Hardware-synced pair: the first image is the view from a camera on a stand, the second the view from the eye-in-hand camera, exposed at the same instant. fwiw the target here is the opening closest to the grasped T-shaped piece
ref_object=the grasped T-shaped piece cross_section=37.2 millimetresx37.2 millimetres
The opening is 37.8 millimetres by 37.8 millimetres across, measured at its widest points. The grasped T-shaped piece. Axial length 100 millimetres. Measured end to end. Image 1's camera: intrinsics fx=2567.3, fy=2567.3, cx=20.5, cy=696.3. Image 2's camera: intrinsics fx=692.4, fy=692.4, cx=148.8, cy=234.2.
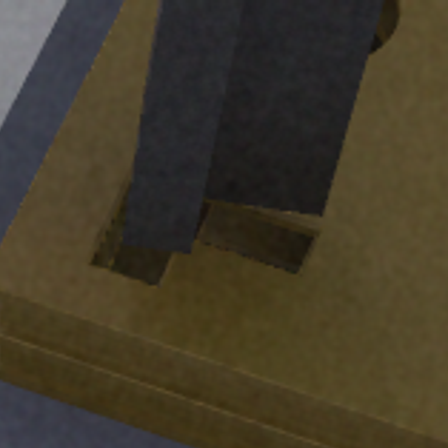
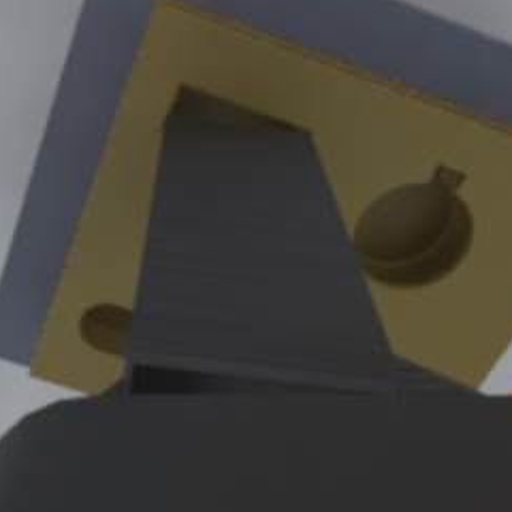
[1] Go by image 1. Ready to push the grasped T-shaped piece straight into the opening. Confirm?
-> Not yet. Swing the grasped T-shaped piece's rear end 3 degrees left and 2 degrees farther from the camera, pivoting on its tip. Roll it 14 degrees clockwise, as seen from its rear end. Shift the grasped T-shaped piece 1.4 mm left and 1.8 mm closer to the camera. Then slide it straight in.
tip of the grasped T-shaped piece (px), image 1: (228, 183)
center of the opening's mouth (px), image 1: (216, 218)
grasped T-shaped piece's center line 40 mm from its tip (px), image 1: (258, 46)
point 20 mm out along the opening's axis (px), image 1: (225, 151)
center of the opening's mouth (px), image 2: (219, 170)
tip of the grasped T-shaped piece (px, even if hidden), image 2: (227, 187)
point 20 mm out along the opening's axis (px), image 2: (223, 197)
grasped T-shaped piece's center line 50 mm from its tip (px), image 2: (232, 286)
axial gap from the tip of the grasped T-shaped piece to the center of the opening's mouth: 9.0 mm
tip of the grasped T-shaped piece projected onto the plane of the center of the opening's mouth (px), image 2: (225, 175)
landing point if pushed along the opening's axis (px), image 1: (224, 212)

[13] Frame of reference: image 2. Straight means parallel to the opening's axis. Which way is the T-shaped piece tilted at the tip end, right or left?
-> Right
